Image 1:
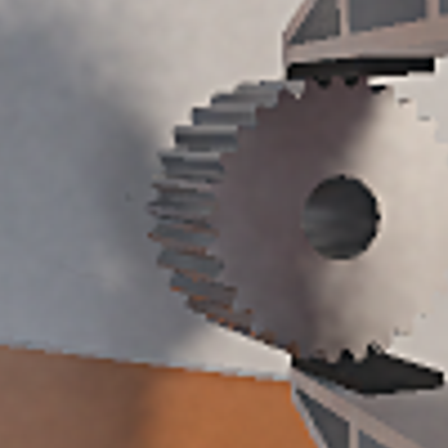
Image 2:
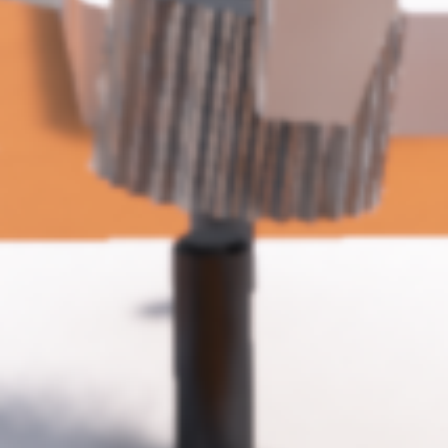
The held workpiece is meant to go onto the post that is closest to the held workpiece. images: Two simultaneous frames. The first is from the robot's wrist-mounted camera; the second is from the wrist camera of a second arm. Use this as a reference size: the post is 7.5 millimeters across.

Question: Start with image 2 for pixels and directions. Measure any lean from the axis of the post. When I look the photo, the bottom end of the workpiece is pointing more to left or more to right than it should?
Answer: left
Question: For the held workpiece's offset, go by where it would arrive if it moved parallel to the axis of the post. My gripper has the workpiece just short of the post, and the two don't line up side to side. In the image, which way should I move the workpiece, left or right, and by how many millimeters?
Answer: Left, 2.4 mm
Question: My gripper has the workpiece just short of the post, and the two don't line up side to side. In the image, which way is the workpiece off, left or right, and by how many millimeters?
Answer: Right, 2.4 mm
